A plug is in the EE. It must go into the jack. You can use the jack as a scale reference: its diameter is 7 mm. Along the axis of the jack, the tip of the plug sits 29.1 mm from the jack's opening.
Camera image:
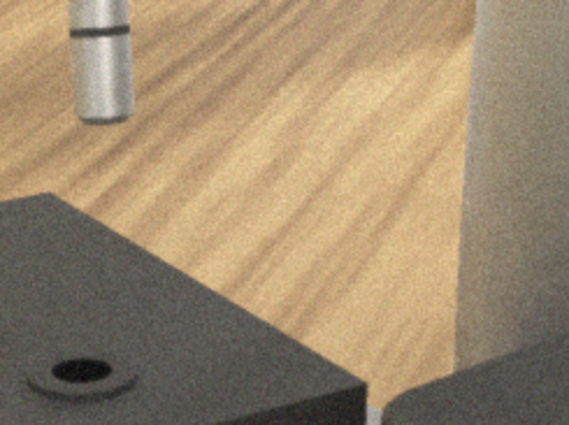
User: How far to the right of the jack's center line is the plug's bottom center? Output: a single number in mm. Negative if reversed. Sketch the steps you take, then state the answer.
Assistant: Bottom at [105, 123], jack at [82, 370]
Gap along the axis ≈ 29.1 mm
Pushed straight in, it lands at [111, 375]
Its miss has a component of 29.5 px to the right
Scale that way ≈ 8.86 px/mm
Offset = 29.5 / 8.86 = 3.3 mm
Answer: 3.3
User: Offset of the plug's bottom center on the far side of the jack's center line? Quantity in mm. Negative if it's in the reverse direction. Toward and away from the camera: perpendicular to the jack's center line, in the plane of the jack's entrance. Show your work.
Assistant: Bottom at [105, 123], jack at [82, 370]
Gap along the axis ≈ 29.1 mm
Pushed straight in, it lands at [111, 375]
Its miss has a component of 5.8 px nearer to the camera
Scale that way ≈ 3.61 px/mm
Offset = 5.8 / 3.61 = 1.6 mm
Answer: -1.6
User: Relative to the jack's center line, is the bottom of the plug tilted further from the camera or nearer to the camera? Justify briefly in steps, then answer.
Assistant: If it were straight, the plug would be seen about 73° from end-on
It's seen about 84° from end-on
Its tail end leans 84 - 73 = 11° further from the camera, so its bottom points nearer to the camera
Answer: nearer
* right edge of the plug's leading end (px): [126, 121]
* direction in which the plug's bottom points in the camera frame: [0.07, 0.95, 0.31]
